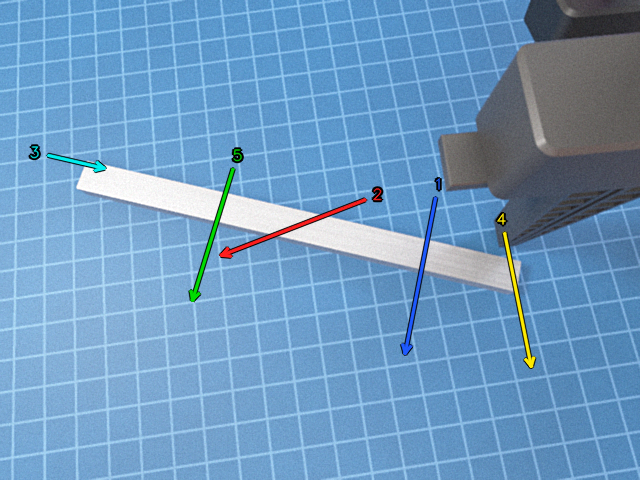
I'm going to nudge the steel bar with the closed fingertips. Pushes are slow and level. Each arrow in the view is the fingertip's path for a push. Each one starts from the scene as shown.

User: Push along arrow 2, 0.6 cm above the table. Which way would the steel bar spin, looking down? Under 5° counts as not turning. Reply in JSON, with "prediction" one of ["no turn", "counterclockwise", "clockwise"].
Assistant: {"prediction": "no turn"}

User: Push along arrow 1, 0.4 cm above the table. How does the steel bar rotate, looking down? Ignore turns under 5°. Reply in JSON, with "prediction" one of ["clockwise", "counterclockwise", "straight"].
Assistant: {"prediction": "clockwise"}

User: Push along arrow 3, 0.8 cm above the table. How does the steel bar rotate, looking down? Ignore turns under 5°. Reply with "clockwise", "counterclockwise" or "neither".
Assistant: neither
